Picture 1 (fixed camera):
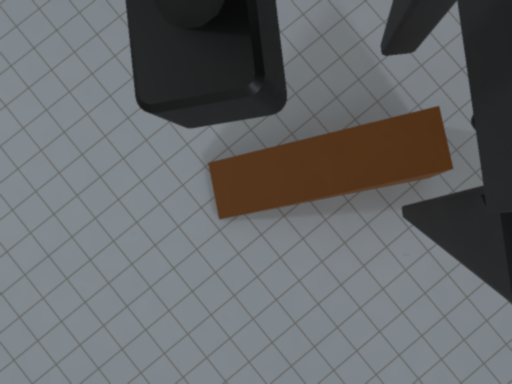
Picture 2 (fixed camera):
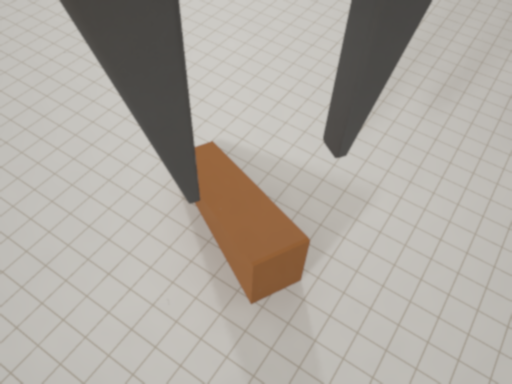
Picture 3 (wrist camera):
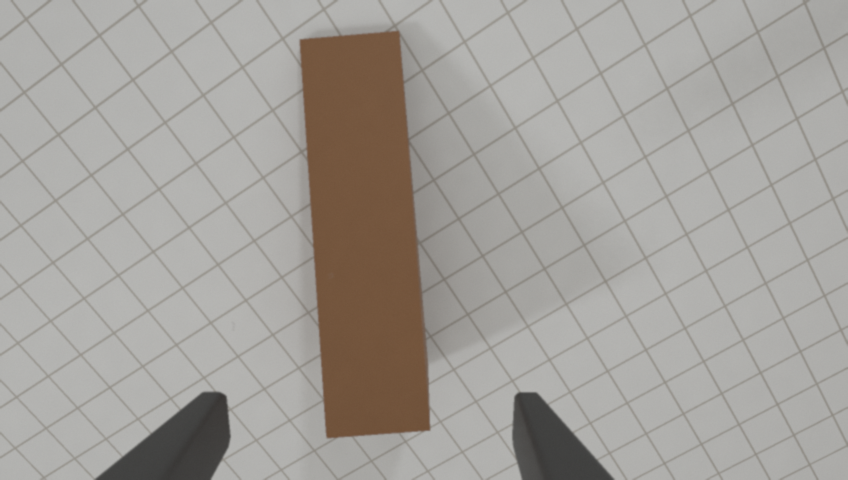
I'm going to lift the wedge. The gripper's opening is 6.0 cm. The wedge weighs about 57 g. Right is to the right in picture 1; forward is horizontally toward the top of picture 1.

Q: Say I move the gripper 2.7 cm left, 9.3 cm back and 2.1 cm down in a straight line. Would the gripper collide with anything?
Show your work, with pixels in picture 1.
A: Path of the gripper's tip: [407, 128] to [335, 358]
Height above the table: 6.6 cm to 4.5 cm
Nothing is in the way.
Answer: No.
